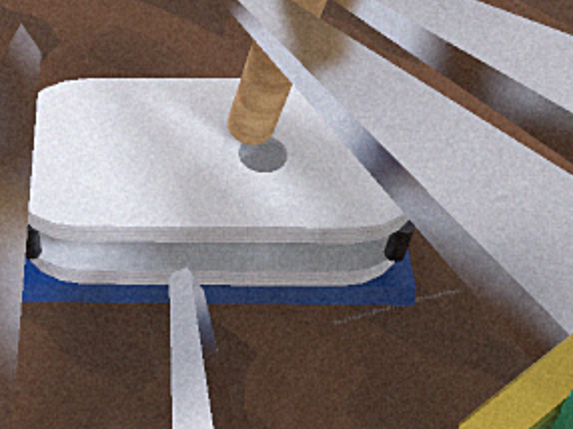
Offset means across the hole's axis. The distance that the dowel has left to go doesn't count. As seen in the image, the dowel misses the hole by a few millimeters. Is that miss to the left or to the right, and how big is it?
To the left, 3.9 mm

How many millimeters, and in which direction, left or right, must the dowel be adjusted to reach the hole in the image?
3.9 mm, right

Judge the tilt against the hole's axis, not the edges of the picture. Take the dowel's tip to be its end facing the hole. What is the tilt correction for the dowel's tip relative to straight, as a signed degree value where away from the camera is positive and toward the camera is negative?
-7°

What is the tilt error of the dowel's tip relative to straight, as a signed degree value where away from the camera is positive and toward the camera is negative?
+7°

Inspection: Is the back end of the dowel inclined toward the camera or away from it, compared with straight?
The back end is inclined 7° toward the camera.

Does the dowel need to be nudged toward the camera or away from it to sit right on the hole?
Toward it

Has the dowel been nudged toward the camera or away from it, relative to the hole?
Away from it

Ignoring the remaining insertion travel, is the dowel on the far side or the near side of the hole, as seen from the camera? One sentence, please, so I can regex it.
It is on the far side.

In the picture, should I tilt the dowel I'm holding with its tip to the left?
No

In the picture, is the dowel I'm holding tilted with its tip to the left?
Yes

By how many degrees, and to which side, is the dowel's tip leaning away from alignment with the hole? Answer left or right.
8 degrees, left
